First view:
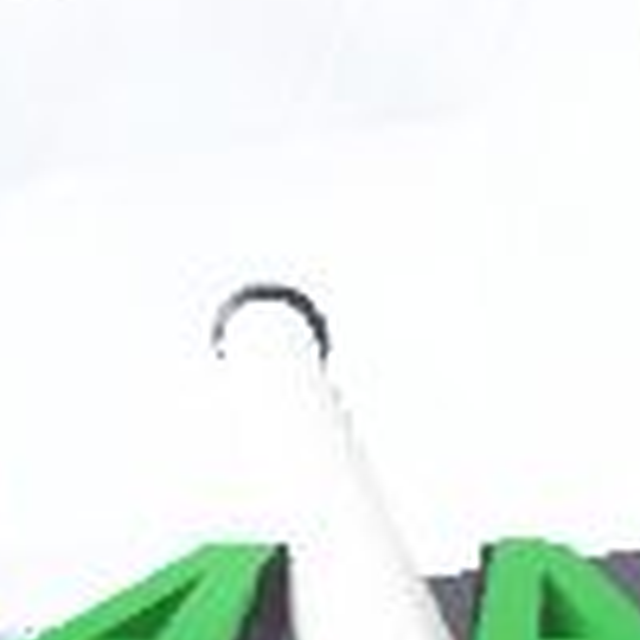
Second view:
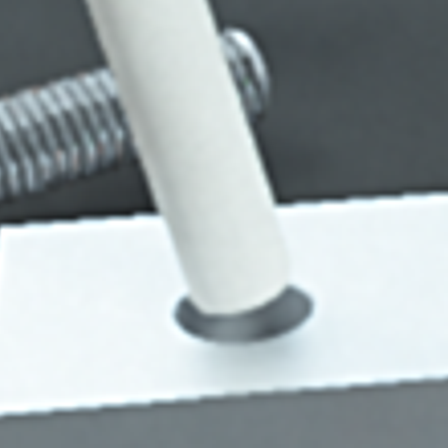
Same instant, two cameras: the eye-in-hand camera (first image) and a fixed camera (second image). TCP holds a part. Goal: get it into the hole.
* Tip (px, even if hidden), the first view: [267, 343]
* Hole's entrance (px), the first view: [271, 340]
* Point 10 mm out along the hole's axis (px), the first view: [255, 364]
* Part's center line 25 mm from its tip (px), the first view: [290, 408]
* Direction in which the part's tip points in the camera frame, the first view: [-0.24, -0.34, 0.91]
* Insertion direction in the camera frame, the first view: [0.00, -0.35, 0.94]
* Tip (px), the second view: [244, 288]
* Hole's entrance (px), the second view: [244, 308]
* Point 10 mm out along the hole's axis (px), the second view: [237, 200]
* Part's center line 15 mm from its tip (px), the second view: [190, 129]
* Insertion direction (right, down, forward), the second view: [0.01, 0.95, 0.32]
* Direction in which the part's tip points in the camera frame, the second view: [0.24, 0.92, 0.32]
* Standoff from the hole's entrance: 1.9 mm
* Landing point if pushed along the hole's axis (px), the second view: [245, 309]
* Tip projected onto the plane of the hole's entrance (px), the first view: [270, 338]
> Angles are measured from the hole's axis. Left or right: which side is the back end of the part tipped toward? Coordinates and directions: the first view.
Right
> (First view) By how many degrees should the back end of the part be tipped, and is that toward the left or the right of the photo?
14°, toward the left.
